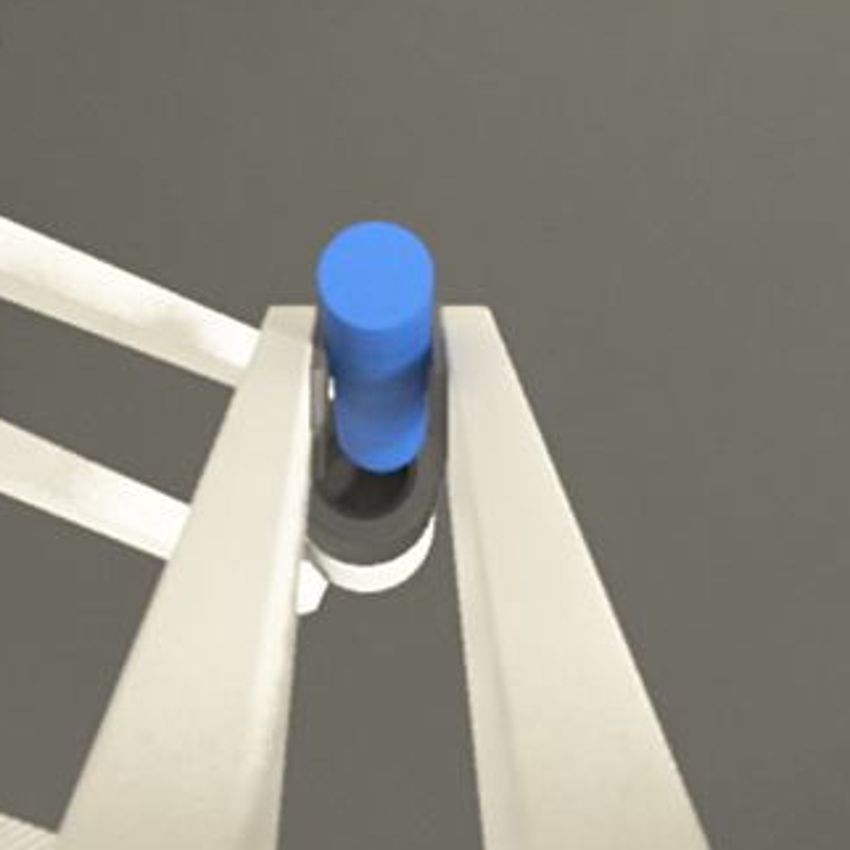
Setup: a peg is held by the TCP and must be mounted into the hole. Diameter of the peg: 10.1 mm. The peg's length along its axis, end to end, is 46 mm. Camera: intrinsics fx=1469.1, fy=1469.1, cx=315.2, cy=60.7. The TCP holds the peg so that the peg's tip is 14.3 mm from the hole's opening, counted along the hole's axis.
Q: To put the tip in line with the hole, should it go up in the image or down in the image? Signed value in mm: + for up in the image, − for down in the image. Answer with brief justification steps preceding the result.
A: Tip at (380, 426), hole at (363, 465)
Gap along the axis ≈ 14.3 mm
Pushed straight in, it lands at (380, 460)
Its miss has a component of 4.8 px up in the image
Scale that way ≈ 8.12 px/mm
Offset = 4.8 / 8.12 = 0.6 mm
So: -0.6
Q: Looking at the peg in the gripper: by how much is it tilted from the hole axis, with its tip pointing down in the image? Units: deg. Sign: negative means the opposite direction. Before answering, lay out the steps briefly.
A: Tip at (380, 426)
30 mm back along its center line: (377, 337)
If it were straight, that would be at (380, 338)
The difference has a component of 0.4 px up in the image
At about 9.85 px/mm, that's 0.4 / 9.85 = 0.0 mm
Its tail end leans asin(0.0 / 30) = 0° that way
So: 0
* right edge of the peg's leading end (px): (424, 426)
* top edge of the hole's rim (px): (363, 420)
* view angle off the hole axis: 15°
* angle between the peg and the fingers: 40°
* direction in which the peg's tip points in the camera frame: [0.05, 0.50, 0.86]
